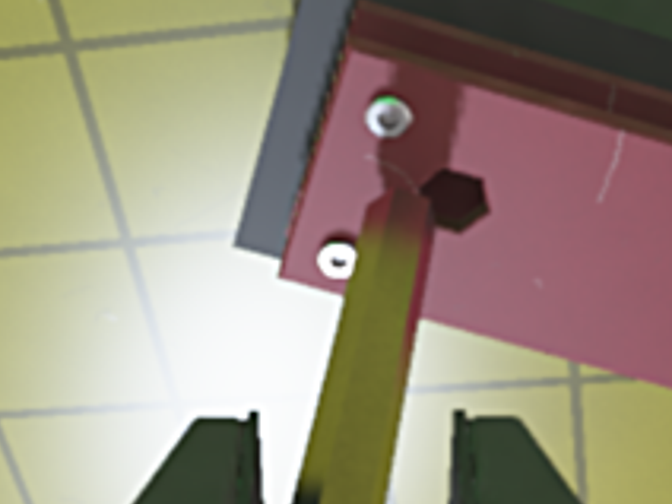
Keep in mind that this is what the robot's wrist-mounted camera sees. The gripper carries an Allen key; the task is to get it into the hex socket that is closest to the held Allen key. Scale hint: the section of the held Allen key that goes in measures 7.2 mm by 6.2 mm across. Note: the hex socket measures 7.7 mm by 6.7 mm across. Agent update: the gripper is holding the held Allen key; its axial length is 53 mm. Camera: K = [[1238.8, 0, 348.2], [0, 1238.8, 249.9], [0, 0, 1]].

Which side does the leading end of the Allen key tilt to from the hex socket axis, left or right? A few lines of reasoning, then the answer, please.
Leading end at [402, 214]
30 mm back along its center line: [352, 442]
If it were straight, that would be at [383, 426]
The difference has a component of 30.7 px left
At about 12.89 px/mm, that's 30.7 / 12.89 = 2.4 mm
Its rear end leans asin(2.4 / 30) = 5° that way, so its leading end points right
=> right
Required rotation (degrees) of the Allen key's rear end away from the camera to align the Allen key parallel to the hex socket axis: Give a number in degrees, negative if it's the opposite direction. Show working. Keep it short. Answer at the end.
Leading end at [402, 214]
30 mm back along its center line: [352, 442]
If it were straight, that would be at [383, 426]
The difference has a component of 19.7 px farther from the camera
At about 9.5 px/mm, that's 19.7 / 9.5 = 2.1 mm
Its rear end leans asin(2.1 / 30) = 4° that way, so its leading end points closer to the camera
=> -4
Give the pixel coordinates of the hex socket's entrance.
[452, 201]
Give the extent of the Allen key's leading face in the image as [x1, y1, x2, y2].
[373, 189, 431, 237]
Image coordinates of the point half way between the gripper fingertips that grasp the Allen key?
[356, 459]
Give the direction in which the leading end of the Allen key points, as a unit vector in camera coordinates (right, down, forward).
[0.16, -0.62, 0.77]
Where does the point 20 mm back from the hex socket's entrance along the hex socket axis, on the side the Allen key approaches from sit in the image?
[448, 326]
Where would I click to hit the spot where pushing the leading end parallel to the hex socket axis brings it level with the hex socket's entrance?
[403, 197]
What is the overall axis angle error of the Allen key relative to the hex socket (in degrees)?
6°
